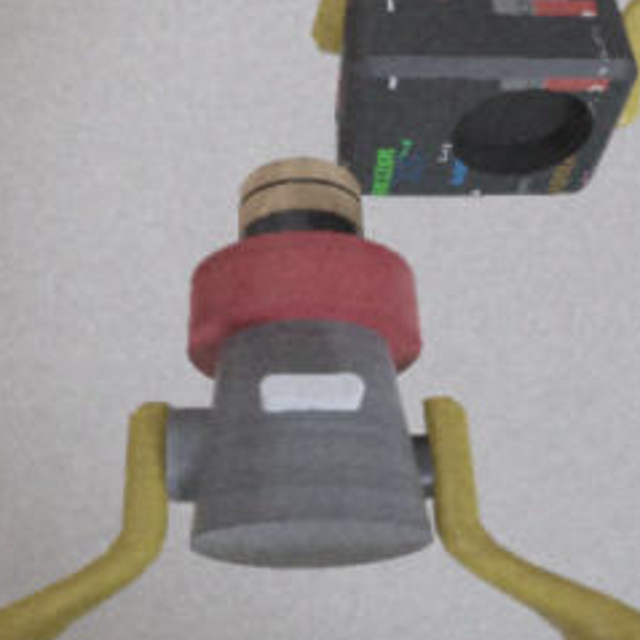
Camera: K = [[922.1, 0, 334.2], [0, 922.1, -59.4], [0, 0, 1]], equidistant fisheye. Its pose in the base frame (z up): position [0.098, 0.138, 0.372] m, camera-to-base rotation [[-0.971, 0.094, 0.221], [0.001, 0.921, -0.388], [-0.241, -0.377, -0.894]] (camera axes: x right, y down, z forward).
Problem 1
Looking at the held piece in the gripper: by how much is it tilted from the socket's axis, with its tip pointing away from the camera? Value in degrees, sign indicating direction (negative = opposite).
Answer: 0.5

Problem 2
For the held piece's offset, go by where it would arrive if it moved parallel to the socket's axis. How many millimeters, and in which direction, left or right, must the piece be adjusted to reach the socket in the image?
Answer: 33.8 mm, right

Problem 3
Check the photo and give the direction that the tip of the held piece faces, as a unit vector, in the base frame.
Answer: [0.15, -0.89, -0.43]

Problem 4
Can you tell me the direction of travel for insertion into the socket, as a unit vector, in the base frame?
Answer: [0.12, -0.90, -0.42]

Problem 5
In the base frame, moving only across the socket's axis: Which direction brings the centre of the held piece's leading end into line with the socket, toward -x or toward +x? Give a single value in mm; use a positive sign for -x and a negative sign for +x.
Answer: 34.3

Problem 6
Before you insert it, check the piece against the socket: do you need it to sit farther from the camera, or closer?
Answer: Closer

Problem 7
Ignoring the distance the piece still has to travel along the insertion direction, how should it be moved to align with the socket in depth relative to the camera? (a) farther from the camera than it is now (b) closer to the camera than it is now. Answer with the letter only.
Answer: b

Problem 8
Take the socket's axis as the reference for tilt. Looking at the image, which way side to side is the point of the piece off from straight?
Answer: Left

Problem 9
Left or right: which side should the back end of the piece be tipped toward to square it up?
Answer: Left
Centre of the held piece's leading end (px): [300, 190]
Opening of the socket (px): [522, 134]
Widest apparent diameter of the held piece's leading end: 114 px
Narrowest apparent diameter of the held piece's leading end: 64 px
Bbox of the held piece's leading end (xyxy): [242, 157, 357, 220]
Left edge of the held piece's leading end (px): [243, 195]
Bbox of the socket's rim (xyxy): [450, 88, 592, 175]
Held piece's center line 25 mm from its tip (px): [304, 337]
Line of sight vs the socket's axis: 54.3°
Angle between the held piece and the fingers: 0.0°
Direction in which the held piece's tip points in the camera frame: [-0.05, -0.65, 0.76]

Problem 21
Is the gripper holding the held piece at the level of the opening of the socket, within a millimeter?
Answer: Yes
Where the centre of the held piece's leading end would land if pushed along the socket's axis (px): [300, 188]
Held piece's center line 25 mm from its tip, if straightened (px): [298, 338]
